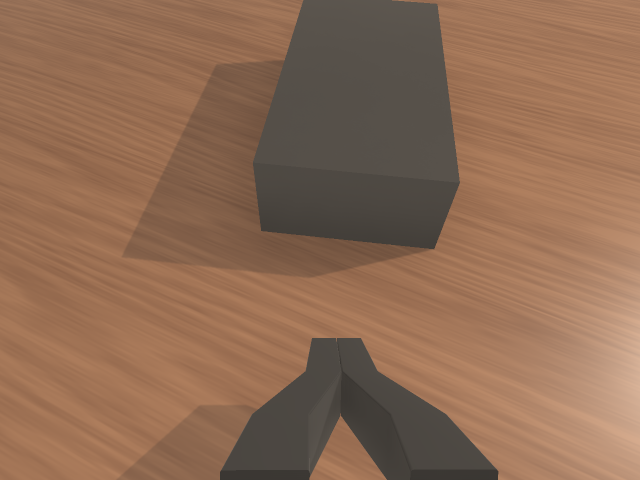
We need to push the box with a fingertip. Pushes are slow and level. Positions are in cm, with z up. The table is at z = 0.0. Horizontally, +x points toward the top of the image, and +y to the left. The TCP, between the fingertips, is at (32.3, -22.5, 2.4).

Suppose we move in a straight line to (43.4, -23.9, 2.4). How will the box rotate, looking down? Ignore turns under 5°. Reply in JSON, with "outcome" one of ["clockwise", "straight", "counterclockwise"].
{"outcome": "straight"}

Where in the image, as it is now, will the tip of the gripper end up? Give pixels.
(359, 147)

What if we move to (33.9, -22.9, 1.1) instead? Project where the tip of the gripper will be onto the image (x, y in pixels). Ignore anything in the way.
(343, 332)

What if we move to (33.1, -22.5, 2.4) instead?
(335, 335)

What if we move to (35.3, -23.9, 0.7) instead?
(365, 308)

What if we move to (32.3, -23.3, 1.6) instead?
(356, 367)

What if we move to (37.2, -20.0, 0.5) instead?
(277, 270)

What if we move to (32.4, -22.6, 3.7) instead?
(341, 339)

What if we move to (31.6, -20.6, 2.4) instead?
(281, 377)
